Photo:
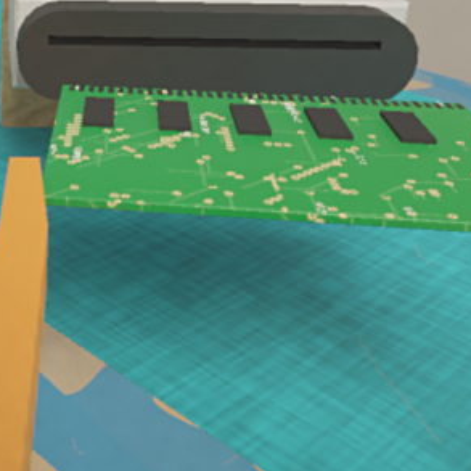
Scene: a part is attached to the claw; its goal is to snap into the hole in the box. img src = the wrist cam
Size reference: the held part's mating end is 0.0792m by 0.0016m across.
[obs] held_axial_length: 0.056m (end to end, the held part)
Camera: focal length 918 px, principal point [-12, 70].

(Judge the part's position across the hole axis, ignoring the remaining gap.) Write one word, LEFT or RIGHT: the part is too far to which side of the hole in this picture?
RIGHT
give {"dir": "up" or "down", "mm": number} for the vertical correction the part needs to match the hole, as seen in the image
{"dir": "up", "mm": 1.3}
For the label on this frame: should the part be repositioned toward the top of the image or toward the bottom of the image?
Top
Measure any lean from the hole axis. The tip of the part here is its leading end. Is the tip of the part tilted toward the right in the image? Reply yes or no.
yes
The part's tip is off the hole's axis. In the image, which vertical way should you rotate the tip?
Up
